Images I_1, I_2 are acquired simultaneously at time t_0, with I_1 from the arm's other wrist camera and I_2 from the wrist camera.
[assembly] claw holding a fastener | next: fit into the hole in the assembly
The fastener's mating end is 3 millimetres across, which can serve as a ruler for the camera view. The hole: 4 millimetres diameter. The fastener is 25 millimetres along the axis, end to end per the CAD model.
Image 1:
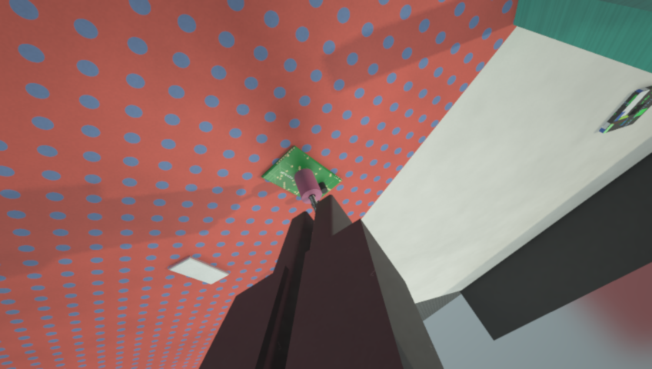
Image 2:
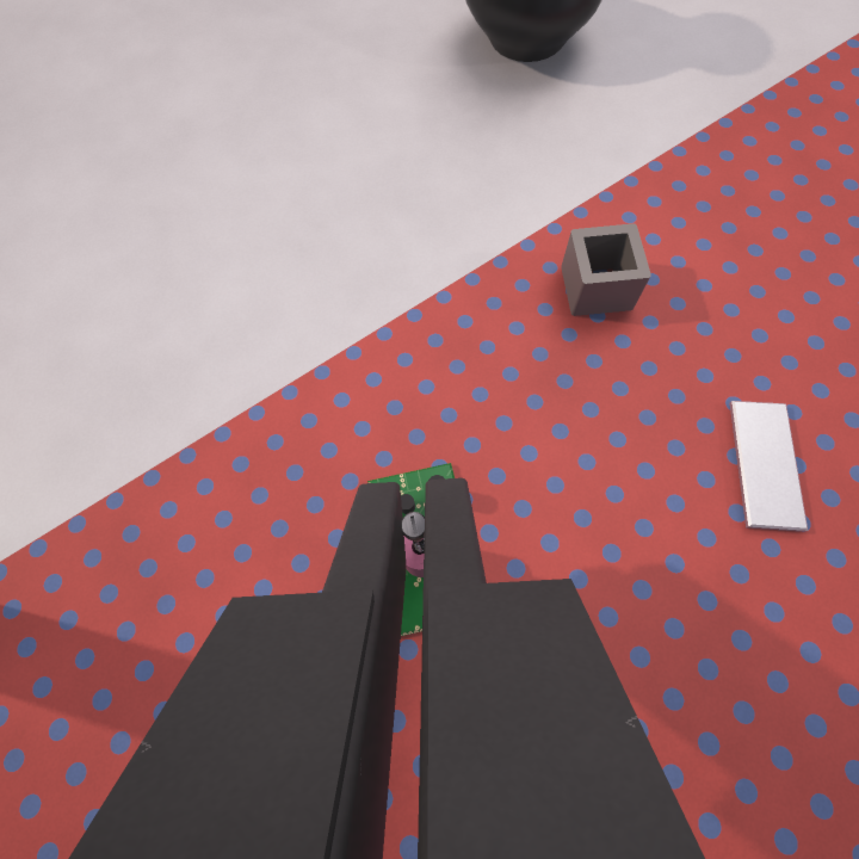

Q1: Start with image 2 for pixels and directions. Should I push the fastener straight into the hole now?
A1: Yes. It's lined up and straight, so push it straight in.

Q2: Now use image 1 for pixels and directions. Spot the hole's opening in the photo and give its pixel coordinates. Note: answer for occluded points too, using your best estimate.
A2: [312, 196]

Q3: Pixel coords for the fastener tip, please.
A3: [311, 197]

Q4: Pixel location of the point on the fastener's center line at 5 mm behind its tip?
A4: [314, 204]

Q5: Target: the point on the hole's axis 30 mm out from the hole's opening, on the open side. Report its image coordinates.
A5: [331, 244]

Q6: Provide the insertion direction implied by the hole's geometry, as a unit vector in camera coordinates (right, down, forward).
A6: [-0.34, -0.68, 0.65]

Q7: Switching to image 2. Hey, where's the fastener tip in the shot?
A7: [420, 546]

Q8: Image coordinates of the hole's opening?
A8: [419, 546]

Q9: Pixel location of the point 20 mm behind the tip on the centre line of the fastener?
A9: [415, 529]

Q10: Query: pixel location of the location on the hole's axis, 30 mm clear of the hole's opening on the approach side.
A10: [411, 520]

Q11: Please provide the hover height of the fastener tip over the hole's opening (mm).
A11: 0.2 mm

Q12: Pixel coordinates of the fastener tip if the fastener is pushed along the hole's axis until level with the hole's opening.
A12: [420, 546]

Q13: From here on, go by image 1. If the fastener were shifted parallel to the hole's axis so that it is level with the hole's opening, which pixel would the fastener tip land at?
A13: [311, 197]

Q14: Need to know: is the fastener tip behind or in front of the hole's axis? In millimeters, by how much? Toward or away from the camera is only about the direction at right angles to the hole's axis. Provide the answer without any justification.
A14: behind, 0.2 mm
